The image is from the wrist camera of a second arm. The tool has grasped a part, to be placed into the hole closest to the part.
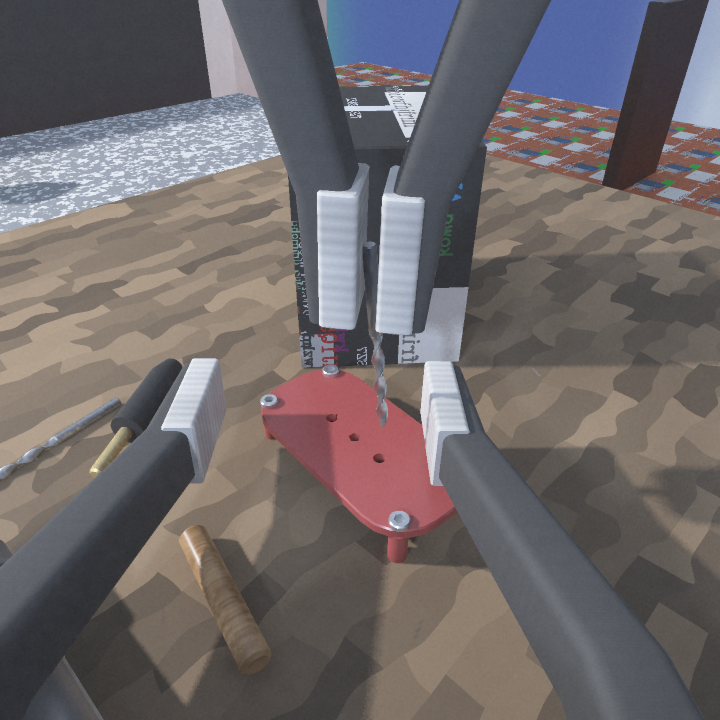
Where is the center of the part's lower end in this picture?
[382, 422]
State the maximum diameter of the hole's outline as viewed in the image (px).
13 px
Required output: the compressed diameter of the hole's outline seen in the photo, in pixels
9 px
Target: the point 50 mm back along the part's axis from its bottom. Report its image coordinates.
[369, 246]
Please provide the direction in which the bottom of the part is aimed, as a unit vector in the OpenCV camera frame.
[0.08, 0.80, 0.59]
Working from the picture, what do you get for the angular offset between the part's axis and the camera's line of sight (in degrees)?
47.3°
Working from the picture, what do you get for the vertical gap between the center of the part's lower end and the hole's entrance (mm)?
11 mm
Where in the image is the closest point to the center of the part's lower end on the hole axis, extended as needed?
[380, 429]
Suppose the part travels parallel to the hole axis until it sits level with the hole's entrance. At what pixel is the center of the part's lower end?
[381, 451]
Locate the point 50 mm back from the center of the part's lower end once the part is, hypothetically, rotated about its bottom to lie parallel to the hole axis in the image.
[389, 246]
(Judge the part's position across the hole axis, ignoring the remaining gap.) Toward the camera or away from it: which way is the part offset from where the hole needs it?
Away
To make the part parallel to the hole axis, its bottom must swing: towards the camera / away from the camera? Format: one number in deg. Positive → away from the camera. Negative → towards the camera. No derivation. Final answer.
0.0
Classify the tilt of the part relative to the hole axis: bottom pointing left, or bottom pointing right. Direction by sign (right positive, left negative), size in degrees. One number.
4.8
